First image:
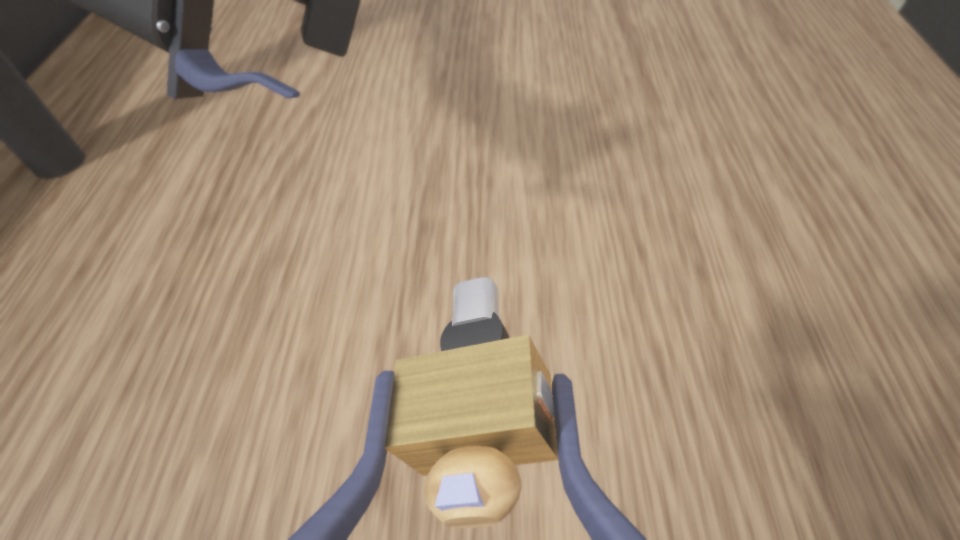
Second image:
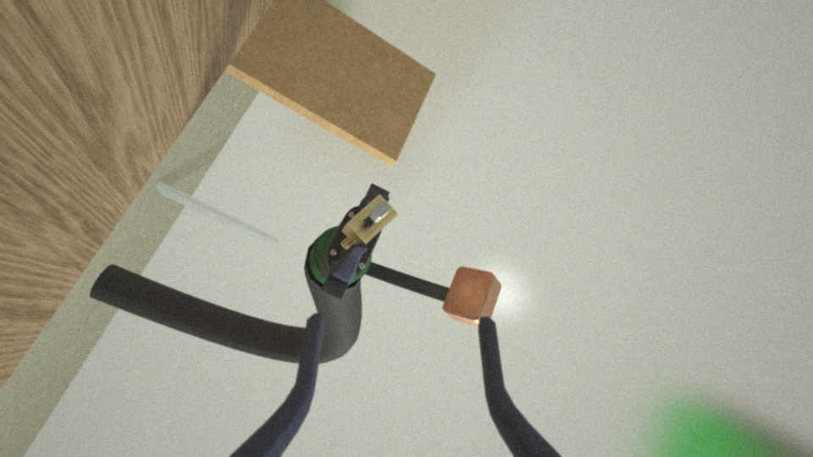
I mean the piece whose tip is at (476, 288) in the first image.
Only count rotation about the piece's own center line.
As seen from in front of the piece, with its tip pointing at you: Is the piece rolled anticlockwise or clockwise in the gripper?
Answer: Clockwise
